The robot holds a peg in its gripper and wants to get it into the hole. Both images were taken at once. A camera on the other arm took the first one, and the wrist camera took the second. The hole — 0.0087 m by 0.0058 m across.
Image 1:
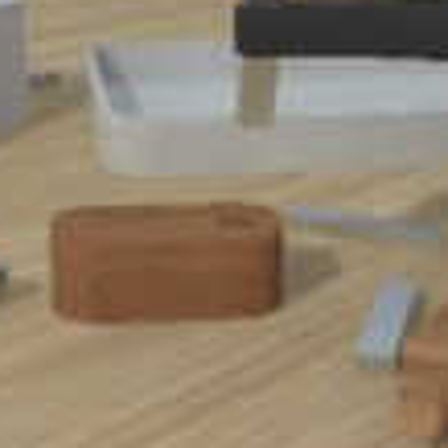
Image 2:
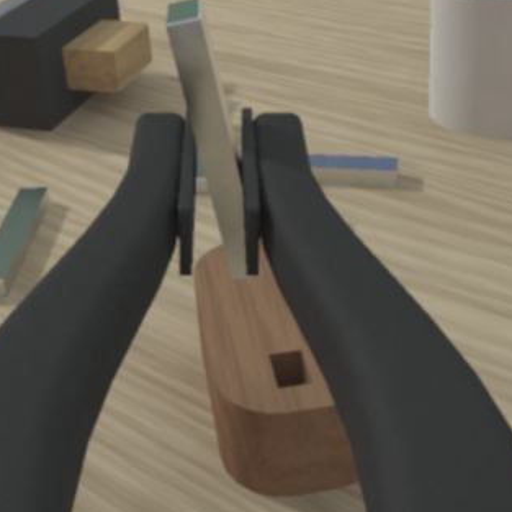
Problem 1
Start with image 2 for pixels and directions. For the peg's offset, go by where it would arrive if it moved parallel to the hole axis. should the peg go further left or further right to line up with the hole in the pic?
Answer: further right

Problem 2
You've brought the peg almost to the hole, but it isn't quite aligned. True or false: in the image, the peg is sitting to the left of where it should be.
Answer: True

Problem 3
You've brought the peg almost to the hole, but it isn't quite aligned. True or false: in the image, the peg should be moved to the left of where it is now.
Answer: False

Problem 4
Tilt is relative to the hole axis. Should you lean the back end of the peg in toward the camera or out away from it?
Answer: away

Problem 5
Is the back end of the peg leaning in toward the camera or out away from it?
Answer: toward

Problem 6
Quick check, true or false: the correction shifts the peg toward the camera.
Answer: False

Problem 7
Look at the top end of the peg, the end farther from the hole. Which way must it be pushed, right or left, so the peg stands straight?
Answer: Right

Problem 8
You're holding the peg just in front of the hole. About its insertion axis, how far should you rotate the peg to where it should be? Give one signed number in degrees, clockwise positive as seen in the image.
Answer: -8°

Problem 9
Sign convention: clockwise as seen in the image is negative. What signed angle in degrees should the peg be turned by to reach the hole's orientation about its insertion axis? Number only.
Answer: 8

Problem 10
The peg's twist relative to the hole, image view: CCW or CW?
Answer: CW
